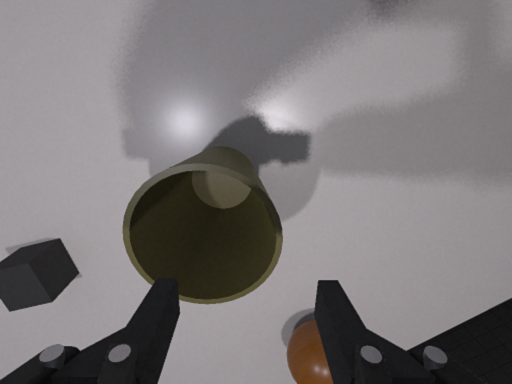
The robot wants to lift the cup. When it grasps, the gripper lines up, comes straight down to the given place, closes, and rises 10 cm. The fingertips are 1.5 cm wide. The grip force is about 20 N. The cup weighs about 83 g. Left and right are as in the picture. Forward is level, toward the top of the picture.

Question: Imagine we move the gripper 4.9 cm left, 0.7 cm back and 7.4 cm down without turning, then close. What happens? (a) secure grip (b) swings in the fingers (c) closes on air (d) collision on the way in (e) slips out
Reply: a
